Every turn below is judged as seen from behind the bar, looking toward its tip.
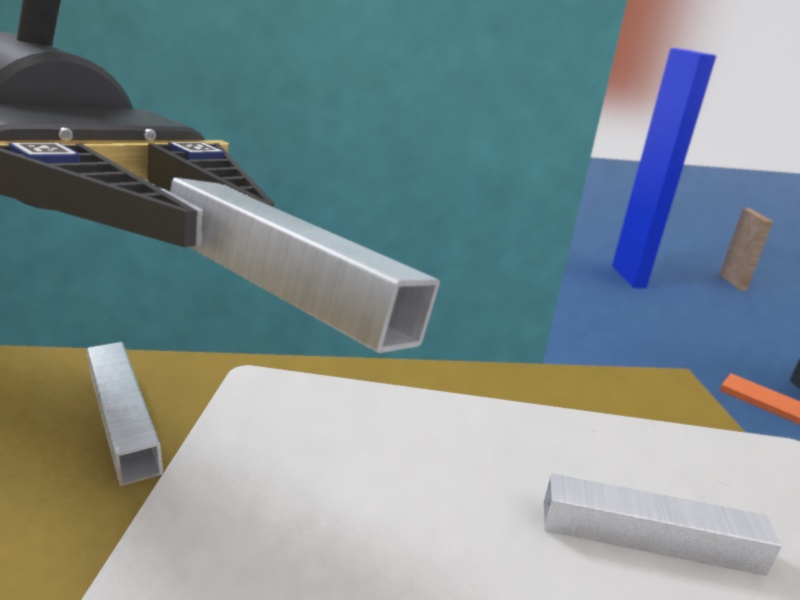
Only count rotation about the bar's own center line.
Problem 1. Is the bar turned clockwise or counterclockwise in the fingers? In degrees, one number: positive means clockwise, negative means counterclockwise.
-10
